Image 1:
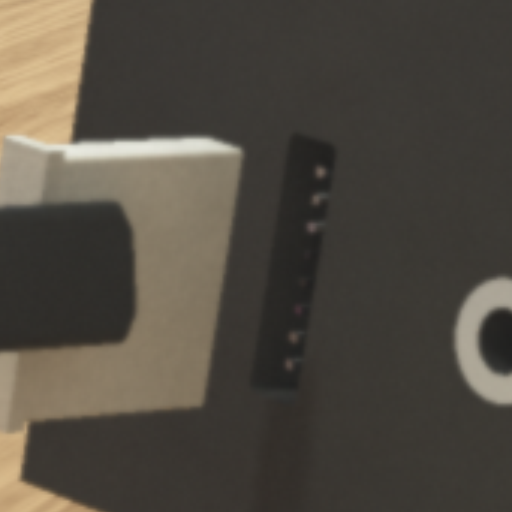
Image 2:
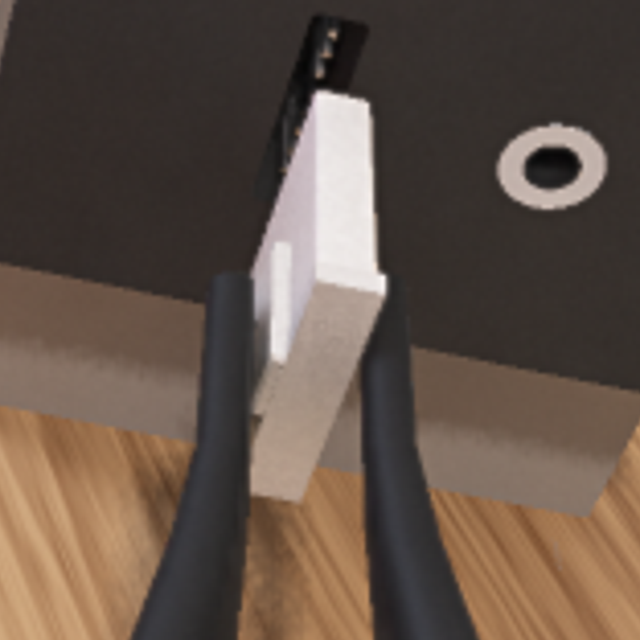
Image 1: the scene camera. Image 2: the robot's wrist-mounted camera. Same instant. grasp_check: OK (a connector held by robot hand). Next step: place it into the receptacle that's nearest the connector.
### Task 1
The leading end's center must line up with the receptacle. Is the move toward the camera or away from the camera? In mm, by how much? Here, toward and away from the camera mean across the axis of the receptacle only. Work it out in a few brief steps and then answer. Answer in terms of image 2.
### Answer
Image 2: leading end at [308, 190], receptacle at [308, 114]
Image 1: leading end at [204, 272], receptacle at [292, 269]
Let g be the gap along the axis, d the offset away from image 2's camera, and s the offset to the right in image 2
s ≈ 0.1 mm
In image 2 it looks 6.9 mm out along the axis: 0.63 g + 0.77 d = 6.9
In image 1 it looks -0.2 mm across the axis (down is positive): 1.0 d + 0.03 s = -0.2
Solving: g = 11.2 mm, d = -0.2 mm
Answer: away, 0.2 mm
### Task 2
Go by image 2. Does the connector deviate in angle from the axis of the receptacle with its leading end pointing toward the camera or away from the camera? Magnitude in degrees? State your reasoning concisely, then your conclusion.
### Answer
If it were straight, the connector would be seen about 42° from end-on
It's seen about 42° from end-on
Its back end leans 42 - 42 = 0°
Answer: 0°
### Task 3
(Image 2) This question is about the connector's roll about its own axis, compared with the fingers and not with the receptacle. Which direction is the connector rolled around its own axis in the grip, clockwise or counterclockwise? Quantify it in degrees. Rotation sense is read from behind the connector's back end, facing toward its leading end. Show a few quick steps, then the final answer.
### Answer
Across its leading end, its midline runs from [282, 184] to [335, 195]
Square in the fingers, that would run from [281, 190] to [336, 190]
So it's rolled about 16° clockwise
Answer: clockwise, 16°
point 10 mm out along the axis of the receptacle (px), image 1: [213, 274]
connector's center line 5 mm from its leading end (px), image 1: [163, 275]
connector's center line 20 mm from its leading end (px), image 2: [307, 358]
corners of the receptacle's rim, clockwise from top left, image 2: [313, 11], [371, 25], [304, 209], [249, 197]
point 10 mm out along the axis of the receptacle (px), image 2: [308, 184]
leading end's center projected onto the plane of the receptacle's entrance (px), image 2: [309, 112]
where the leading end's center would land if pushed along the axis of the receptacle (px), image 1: [293, 266]
